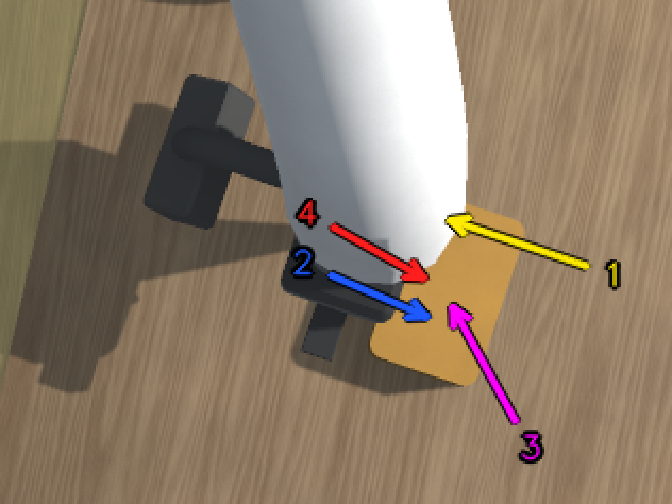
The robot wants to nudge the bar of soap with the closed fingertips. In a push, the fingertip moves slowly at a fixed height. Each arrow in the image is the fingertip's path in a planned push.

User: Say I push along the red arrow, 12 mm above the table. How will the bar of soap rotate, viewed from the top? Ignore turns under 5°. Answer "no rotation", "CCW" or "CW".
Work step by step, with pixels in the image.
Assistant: The push goes from (333, 227) to (423, 278).
In the image, it goes mostly right.
The center of mass is at (445, 290).
The push's line passes through the center of mass.
Pushing right, through the center of mass, slides it with almost no turn.
Answer: no rotation
